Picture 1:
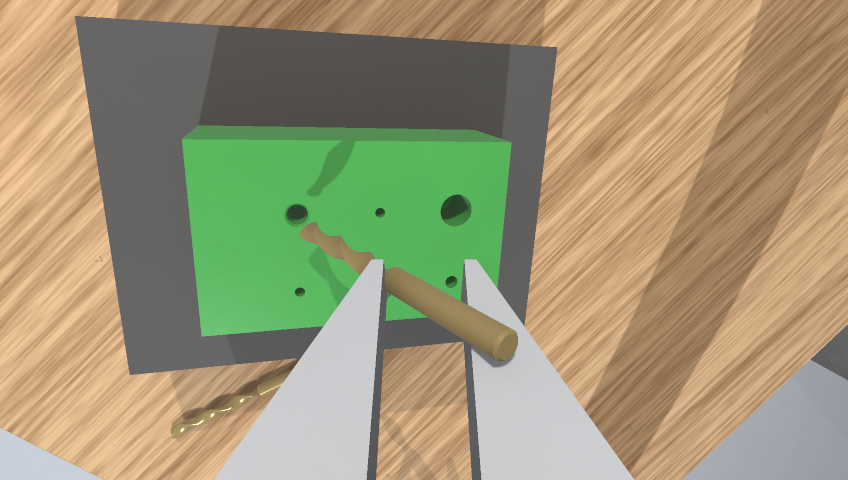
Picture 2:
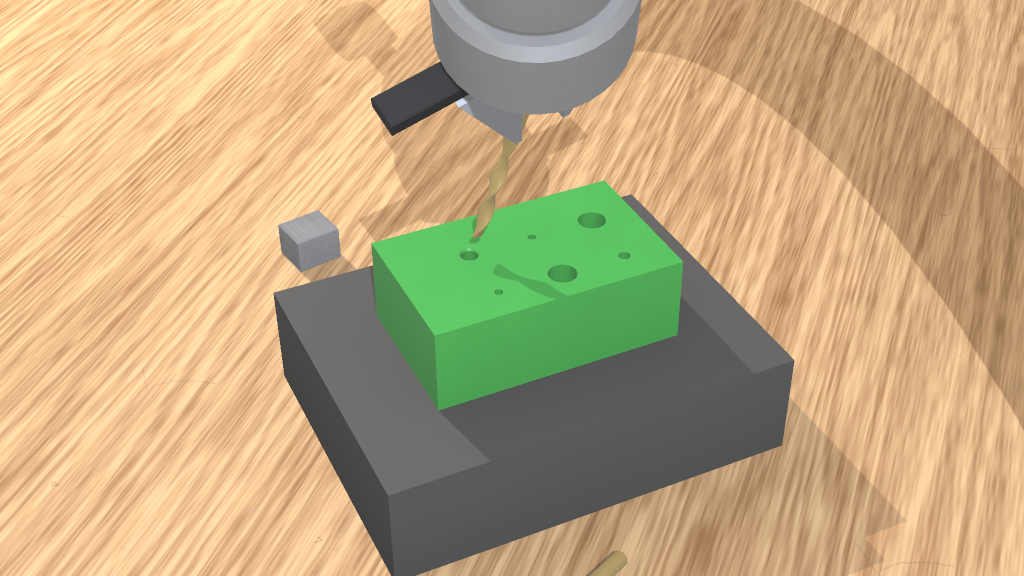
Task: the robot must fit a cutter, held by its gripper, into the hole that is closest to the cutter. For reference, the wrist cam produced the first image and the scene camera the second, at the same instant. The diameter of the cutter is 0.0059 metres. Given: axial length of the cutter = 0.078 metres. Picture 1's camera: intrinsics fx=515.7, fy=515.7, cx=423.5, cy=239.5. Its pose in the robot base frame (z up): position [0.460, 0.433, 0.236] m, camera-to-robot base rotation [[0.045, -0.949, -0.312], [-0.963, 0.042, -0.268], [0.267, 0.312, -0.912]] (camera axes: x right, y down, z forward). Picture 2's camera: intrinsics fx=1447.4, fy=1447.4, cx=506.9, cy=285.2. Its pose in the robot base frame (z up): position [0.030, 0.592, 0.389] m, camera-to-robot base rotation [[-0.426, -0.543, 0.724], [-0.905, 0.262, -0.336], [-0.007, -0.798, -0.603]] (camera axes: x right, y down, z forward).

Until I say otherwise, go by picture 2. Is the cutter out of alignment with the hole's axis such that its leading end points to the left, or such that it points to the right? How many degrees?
Left, 19°

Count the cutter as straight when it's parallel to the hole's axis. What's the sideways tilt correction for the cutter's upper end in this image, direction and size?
Left, 19°

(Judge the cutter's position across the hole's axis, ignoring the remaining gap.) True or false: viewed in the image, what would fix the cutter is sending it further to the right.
False

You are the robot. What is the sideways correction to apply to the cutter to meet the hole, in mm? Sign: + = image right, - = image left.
-2.9 mm

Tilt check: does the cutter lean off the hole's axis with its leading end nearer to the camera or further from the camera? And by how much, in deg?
Nearer, 9°

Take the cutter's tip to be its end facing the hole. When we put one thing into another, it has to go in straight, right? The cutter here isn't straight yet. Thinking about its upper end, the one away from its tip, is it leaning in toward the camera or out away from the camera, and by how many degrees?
Out away from the camera, 9 degrees.
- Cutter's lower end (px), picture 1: [307, 229]
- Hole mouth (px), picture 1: [297, 215]
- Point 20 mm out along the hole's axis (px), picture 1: [300, 235]
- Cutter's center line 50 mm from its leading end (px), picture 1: [410, 289]
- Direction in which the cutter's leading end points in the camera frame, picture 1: [-0.60, -0.27, 0.76]
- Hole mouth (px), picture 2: [469, 254]
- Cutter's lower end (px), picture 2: [477, 235]
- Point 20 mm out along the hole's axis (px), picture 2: [468, 208]
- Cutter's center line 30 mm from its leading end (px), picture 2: [503, 160]
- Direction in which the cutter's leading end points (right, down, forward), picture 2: [-0.31, 0.84, 0.43]
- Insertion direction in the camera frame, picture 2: [0.01, 0.80, 0.60]
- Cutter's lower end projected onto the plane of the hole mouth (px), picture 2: [477, 255]
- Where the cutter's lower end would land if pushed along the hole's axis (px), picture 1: [305, 220]

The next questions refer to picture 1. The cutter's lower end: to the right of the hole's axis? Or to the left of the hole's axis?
Right

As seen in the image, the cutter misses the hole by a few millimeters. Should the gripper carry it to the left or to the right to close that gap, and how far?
To the left, 2.1 mm
